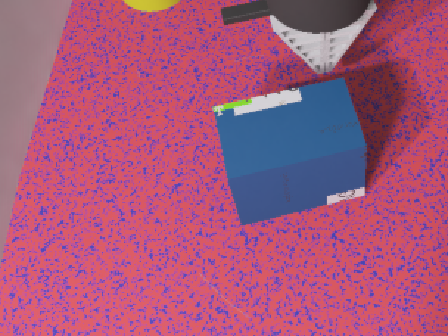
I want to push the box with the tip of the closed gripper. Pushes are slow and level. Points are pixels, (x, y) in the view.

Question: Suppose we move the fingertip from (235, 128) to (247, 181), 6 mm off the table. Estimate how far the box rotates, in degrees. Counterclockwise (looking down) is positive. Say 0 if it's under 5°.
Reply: 14
